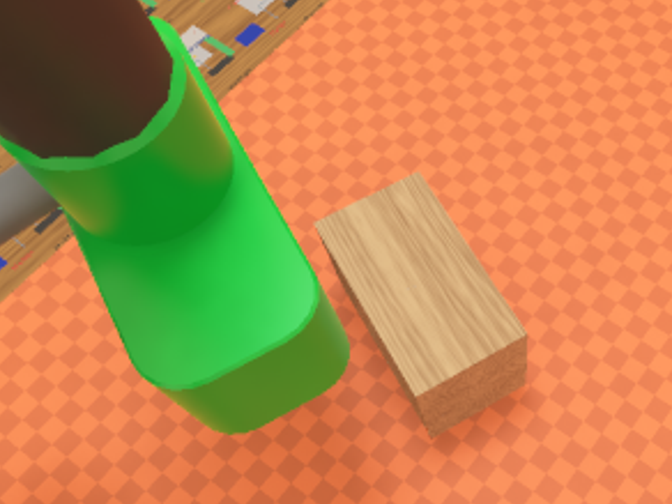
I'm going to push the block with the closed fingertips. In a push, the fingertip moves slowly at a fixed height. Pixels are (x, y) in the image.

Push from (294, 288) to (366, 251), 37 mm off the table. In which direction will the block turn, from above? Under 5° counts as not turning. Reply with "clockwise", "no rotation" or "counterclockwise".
clockwise
